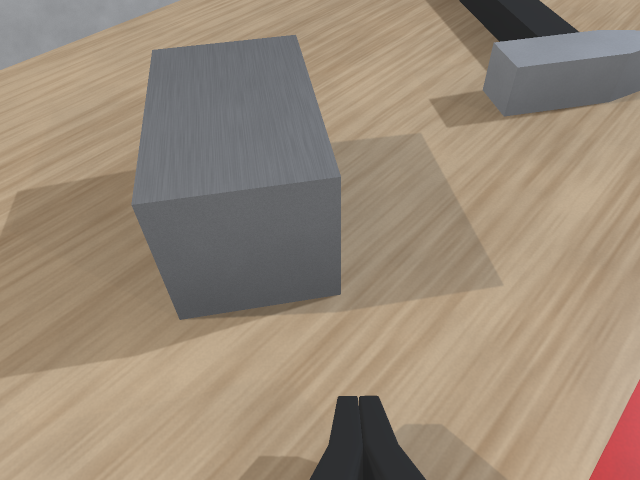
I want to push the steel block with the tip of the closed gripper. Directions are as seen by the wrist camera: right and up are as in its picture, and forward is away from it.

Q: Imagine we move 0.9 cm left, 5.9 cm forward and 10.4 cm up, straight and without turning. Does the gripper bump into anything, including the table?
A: Yes
